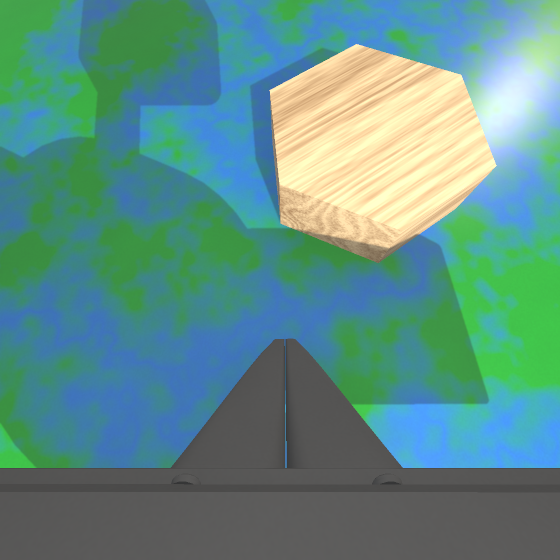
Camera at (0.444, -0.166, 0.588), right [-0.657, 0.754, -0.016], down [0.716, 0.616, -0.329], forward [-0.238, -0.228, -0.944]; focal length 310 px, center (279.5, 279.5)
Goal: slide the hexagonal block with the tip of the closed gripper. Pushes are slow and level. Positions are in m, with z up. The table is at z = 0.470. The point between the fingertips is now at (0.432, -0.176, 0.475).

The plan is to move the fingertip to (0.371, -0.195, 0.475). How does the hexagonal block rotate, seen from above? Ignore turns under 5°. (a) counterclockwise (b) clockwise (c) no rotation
c

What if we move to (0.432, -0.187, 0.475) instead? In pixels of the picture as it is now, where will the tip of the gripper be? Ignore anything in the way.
(262, 324)

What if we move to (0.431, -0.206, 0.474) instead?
(228, 290)
